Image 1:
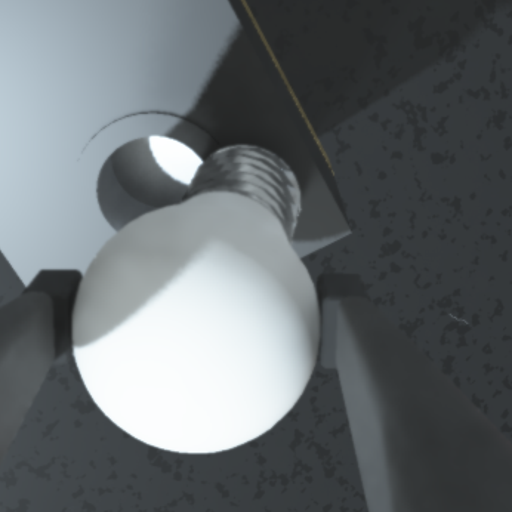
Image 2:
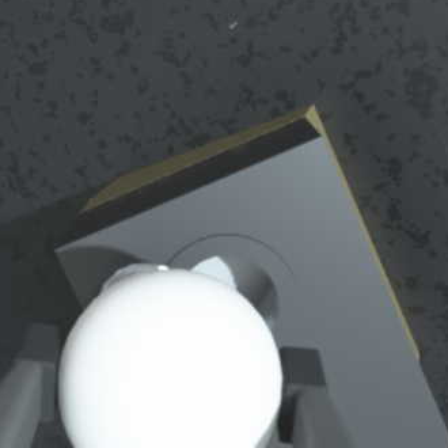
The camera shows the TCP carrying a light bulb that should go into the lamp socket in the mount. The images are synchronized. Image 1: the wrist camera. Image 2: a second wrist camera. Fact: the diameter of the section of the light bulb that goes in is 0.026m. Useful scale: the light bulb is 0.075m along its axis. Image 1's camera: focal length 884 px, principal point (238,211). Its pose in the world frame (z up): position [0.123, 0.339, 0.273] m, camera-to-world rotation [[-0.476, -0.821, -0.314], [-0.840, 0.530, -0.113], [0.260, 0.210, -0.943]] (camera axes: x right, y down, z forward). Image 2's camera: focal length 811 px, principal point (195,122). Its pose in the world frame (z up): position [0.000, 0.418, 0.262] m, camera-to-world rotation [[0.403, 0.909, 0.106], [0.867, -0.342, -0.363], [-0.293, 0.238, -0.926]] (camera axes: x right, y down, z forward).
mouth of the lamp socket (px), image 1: (154,192)
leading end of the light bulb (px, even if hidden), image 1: (246,193)
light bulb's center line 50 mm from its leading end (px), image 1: (201,313)
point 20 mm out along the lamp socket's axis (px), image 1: (146,224)
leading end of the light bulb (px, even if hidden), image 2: (144,309)
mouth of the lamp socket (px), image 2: (227,305)
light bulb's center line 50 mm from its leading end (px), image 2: (167,374)
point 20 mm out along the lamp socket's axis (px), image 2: (228,334)
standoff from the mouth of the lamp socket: 5 mm
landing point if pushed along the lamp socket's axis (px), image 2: (146,303)
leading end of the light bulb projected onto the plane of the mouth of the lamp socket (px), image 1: (246,186)
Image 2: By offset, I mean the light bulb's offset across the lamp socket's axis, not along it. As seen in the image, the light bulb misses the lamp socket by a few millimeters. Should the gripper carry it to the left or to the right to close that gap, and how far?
To the right, 22 mm
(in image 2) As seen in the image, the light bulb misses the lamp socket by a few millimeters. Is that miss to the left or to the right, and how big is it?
To the left, 22 mm
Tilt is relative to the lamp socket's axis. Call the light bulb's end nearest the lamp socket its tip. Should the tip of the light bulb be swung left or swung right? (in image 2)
It should be swung right.
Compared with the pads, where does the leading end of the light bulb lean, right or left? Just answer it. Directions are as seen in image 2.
left
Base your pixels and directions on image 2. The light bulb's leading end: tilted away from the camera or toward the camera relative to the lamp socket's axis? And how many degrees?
away, 7°
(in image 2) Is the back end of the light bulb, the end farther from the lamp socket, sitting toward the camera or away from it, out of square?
Toward the camera
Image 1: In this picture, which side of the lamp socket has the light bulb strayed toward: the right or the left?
It has strayed toward the right.
